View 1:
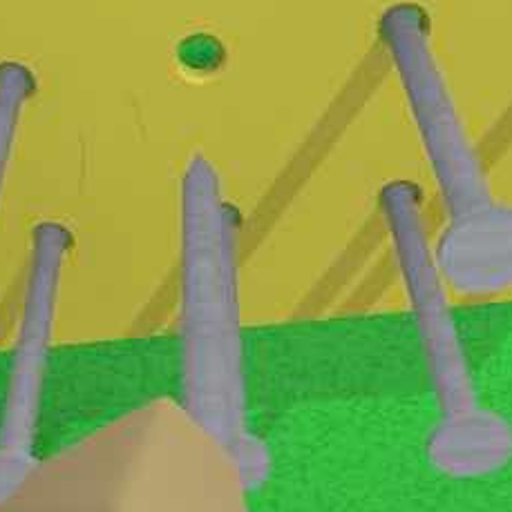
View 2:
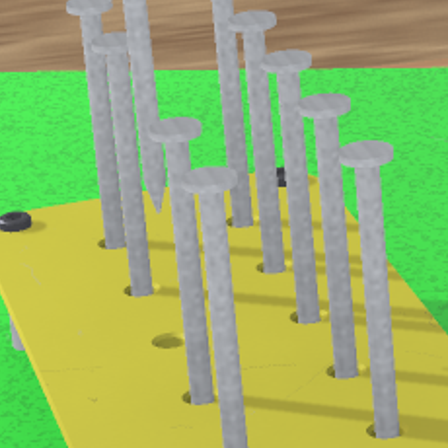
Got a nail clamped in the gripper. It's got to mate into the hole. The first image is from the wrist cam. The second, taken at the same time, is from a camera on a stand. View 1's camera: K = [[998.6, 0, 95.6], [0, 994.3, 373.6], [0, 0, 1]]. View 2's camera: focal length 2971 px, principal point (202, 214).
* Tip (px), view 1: (199, 156)
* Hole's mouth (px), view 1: (199, 59)
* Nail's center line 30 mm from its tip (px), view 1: (206, 406)
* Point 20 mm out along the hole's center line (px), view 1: (202, 167)
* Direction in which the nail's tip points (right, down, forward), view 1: [0.06, -0.66, 0.75]
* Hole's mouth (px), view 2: (170, 340)
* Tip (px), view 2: (158, 212)
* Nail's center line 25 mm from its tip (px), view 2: (137, 26)
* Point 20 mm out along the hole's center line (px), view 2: (155, 197)
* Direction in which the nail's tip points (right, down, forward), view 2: [0.10, 0.93, 0.36]
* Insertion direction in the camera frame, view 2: [0.09, 0.93, 0.36]
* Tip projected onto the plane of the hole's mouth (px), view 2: (172, 340)
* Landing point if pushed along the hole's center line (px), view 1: (197, 61)
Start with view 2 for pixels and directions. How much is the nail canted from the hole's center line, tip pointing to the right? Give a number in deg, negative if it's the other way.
1
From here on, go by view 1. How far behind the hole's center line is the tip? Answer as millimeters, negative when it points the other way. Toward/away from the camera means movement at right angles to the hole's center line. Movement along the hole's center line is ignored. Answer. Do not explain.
0
